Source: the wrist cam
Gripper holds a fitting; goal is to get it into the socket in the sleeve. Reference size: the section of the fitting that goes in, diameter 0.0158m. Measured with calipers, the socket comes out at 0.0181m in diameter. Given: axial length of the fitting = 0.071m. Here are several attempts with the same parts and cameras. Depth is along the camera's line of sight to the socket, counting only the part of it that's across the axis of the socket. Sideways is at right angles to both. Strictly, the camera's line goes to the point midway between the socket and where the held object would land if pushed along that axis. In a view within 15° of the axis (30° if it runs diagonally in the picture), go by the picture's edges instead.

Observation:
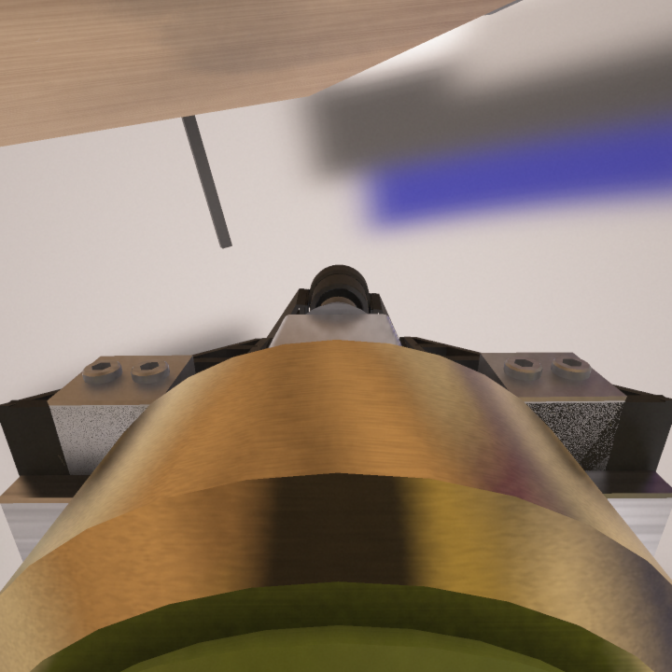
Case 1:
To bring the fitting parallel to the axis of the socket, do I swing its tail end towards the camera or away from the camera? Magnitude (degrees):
0°
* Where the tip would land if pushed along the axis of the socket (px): (338, 313)

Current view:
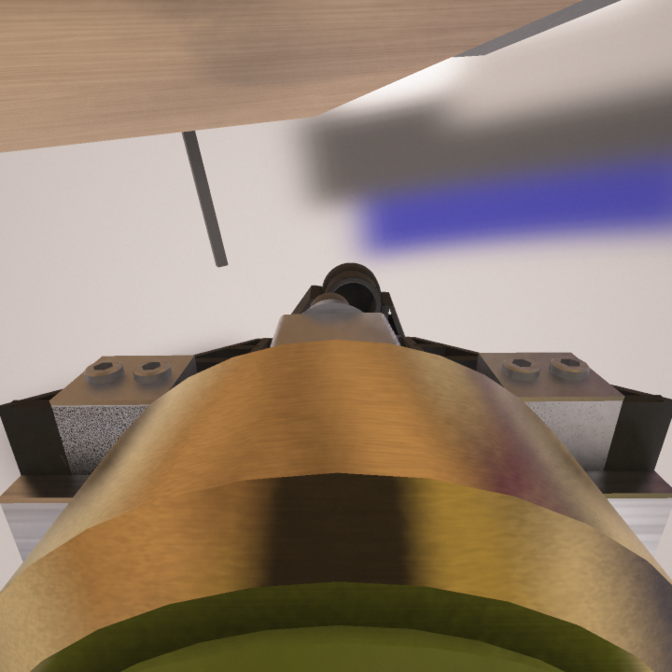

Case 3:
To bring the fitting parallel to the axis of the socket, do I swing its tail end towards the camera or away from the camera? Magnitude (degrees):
6° towards
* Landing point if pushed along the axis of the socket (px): (330, 306)

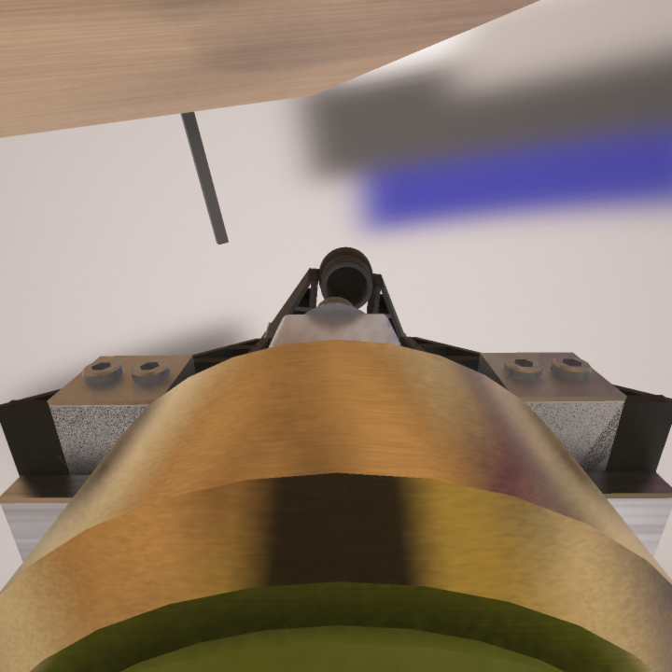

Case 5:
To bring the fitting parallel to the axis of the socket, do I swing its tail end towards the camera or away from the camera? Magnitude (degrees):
0°
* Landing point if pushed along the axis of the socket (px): (335, 295)

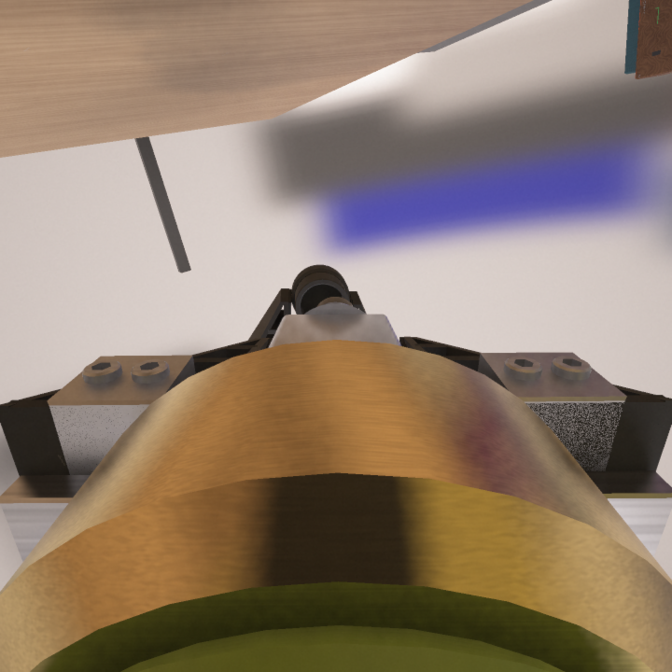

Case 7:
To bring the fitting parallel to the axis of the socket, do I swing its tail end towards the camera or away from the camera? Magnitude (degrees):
2° towards
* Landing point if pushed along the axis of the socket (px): (332, 306)

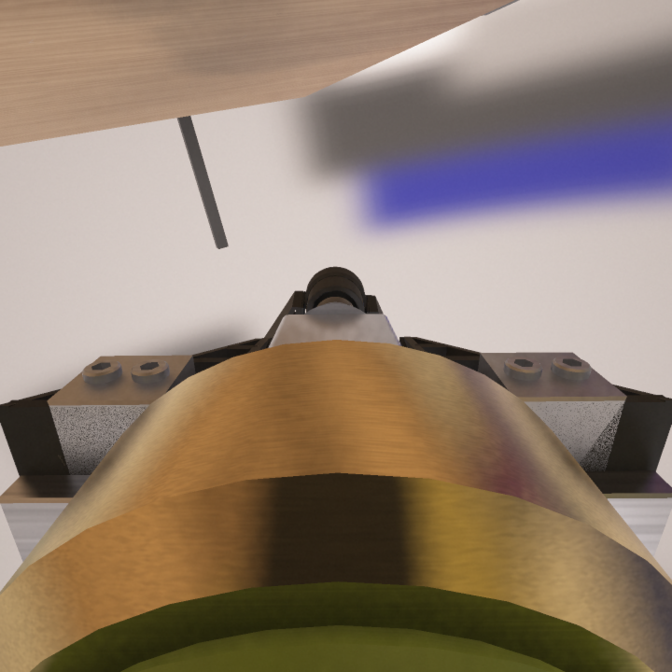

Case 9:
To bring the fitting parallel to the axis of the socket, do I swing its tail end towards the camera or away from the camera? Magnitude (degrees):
0°
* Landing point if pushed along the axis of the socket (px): (335, 314)

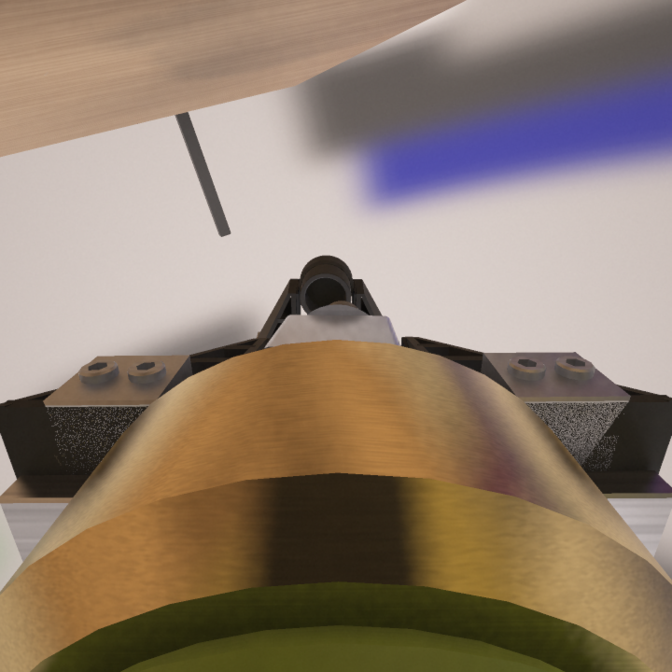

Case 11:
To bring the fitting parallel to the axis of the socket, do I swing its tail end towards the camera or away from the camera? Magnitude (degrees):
5° away
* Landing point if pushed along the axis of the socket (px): (340, 297)

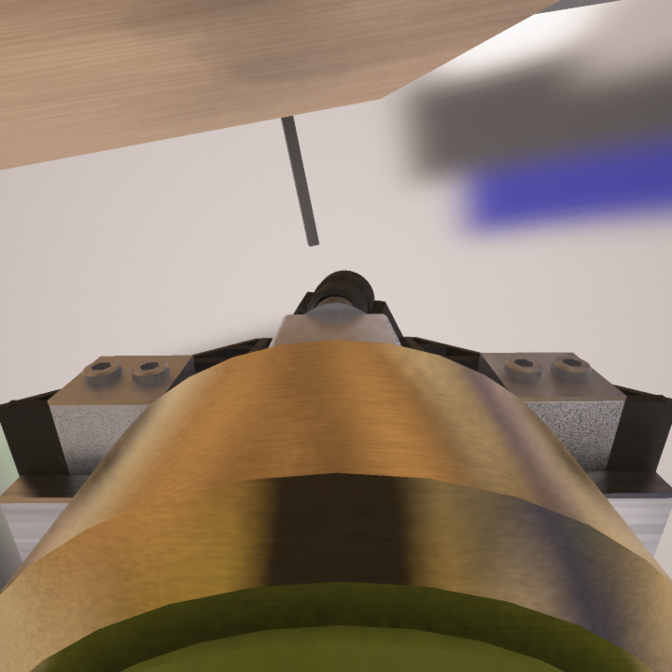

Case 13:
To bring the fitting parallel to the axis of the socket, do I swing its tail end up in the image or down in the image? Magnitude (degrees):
0°
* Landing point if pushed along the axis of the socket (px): (337, 312)

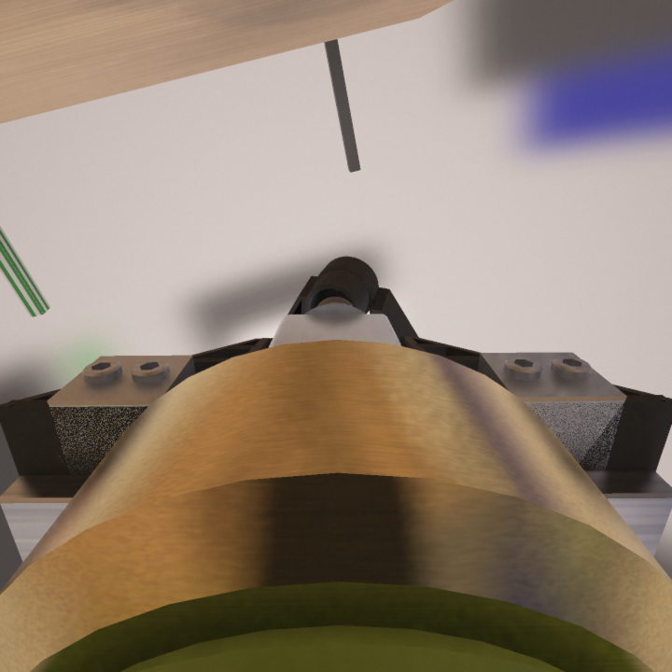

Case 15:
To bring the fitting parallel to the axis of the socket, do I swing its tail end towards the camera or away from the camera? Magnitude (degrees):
18° away
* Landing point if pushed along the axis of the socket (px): (337, 312)
